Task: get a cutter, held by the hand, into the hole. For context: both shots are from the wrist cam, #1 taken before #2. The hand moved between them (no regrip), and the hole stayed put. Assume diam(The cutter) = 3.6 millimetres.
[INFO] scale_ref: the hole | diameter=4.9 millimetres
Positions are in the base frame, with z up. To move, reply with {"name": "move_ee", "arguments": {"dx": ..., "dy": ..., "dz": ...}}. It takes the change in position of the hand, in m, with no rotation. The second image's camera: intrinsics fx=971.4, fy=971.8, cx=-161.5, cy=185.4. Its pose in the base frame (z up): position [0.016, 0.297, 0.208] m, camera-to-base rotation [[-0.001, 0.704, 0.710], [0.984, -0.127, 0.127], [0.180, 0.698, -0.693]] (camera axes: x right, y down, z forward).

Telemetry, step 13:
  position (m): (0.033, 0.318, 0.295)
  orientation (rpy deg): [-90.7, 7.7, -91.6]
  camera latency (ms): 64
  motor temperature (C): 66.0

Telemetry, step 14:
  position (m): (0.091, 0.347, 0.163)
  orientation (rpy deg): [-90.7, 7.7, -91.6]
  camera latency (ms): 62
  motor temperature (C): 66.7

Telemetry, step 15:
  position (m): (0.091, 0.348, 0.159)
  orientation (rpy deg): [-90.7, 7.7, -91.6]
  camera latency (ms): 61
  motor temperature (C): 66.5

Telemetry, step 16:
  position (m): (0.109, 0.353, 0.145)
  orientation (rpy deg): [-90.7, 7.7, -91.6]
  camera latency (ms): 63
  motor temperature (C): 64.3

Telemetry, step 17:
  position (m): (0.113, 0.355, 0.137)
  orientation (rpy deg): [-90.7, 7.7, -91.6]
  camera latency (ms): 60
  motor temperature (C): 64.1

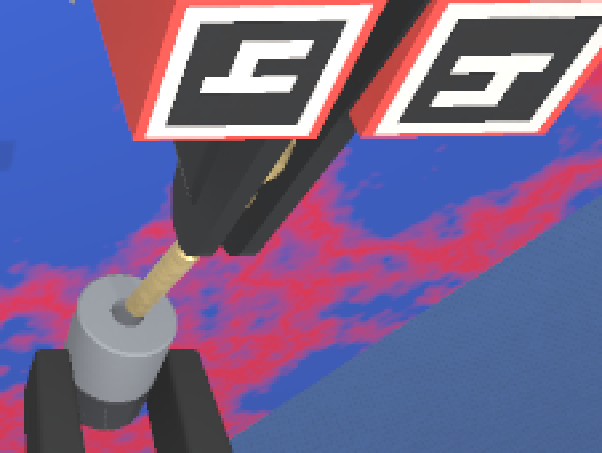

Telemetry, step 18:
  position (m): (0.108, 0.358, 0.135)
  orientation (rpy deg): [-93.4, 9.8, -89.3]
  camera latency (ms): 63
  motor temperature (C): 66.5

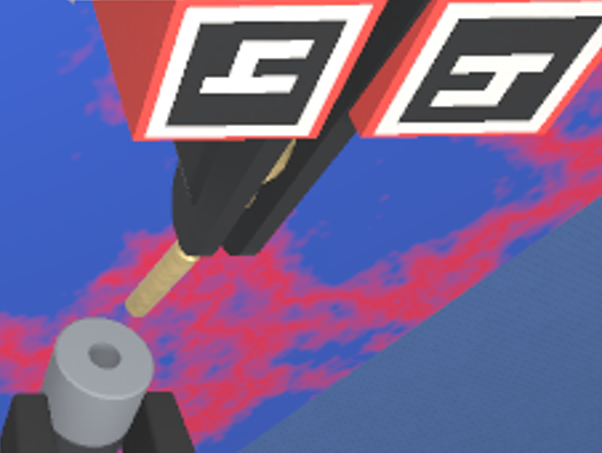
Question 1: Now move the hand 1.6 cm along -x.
{"name": "move_ee", "arguments": {"dx": -0.016, "dy": 0.000, "dz": 0.000}}
